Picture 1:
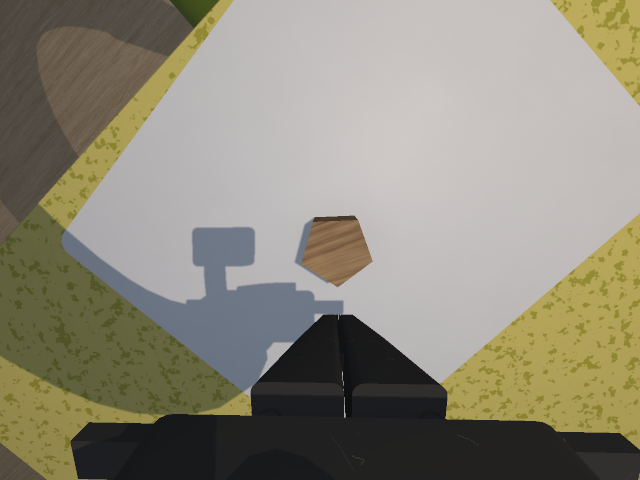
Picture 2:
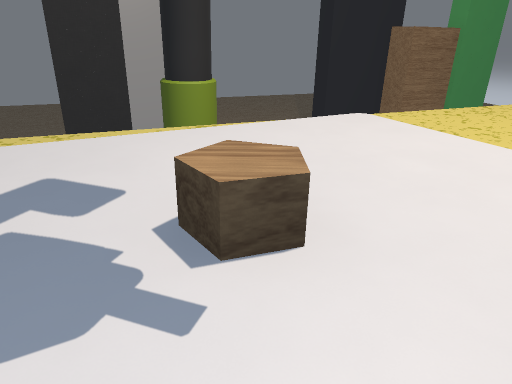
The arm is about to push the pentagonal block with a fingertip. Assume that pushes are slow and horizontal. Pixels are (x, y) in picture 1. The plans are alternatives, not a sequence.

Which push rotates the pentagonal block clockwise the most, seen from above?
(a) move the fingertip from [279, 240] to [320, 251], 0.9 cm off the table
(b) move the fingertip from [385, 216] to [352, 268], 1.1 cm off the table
(b)

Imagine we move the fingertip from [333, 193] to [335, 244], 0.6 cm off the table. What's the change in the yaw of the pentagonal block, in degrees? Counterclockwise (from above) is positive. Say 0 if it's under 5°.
0

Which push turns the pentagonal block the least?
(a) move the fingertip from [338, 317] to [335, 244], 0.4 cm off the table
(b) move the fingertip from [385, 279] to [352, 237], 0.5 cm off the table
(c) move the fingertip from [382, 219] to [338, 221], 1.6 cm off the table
(a)

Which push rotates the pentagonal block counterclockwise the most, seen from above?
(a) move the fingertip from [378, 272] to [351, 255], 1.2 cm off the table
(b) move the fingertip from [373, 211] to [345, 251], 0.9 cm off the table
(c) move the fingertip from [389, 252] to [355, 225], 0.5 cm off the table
(c)

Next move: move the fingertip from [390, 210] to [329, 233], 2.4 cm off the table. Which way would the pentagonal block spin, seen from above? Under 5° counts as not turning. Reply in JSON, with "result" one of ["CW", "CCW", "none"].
{"result": "CCW"}

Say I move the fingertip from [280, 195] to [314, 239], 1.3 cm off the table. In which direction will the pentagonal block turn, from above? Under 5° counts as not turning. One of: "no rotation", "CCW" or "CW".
CCW
